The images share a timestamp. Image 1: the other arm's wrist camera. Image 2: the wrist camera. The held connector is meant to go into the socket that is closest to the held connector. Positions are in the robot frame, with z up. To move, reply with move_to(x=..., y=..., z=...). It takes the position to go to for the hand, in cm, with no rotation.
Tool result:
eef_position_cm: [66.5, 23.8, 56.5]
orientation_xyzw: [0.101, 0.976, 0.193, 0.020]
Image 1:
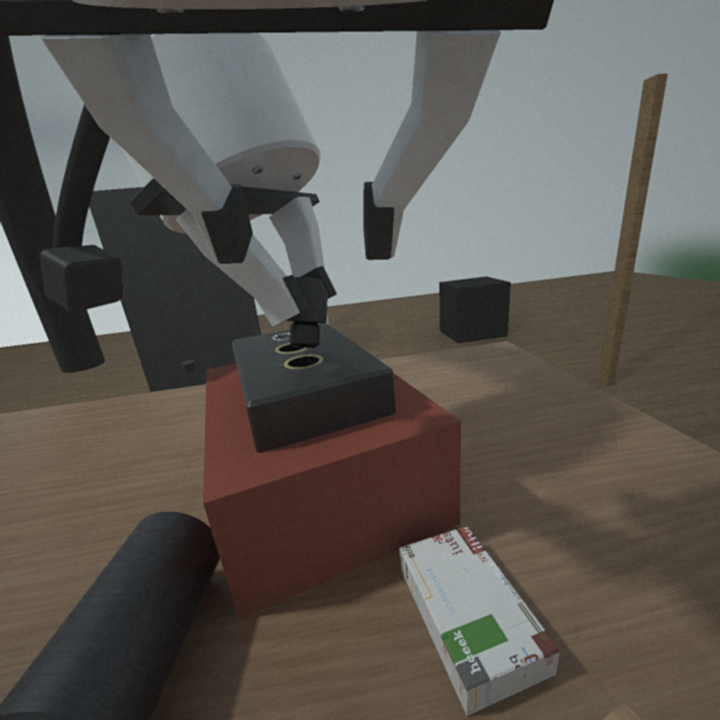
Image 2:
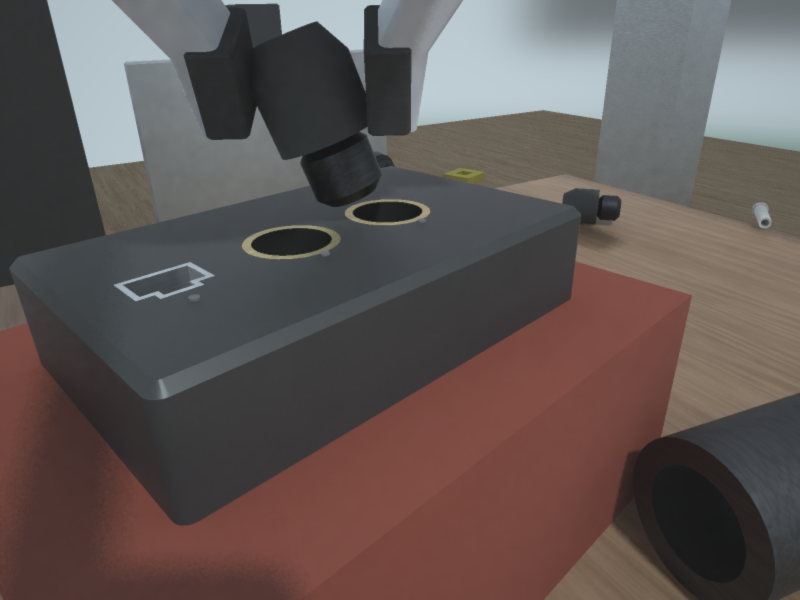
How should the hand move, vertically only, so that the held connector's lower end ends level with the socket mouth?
move_to(x=66.5, y=23.8, z=56.0)

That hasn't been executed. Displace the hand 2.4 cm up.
move_to(x=66.5, y=23.8, z=58.9)
